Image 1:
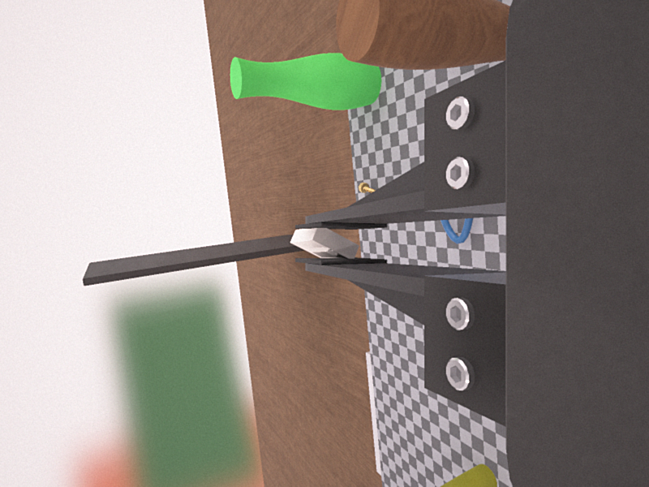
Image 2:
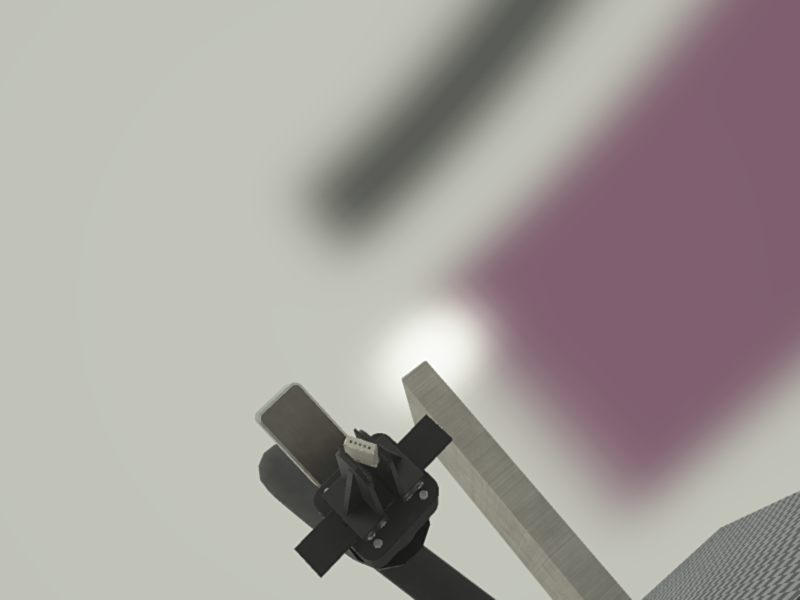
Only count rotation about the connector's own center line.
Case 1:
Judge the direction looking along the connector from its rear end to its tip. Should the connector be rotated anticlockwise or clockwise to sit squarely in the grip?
anticlockwise

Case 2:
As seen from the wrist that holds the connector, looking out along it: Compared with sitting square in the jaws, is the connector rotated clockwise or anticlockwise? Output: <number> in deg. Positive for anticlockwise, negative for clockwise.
-25

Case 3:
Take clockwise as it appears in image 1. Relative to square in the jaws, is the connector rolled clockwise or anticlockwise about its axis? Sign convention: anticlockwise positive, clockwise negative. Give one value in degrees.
-25

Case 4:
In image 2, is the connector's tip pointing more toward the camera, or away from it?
toward

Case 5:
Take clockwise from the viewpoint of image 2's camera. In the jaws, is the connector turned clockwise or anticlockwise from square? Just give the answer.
anticlockwise
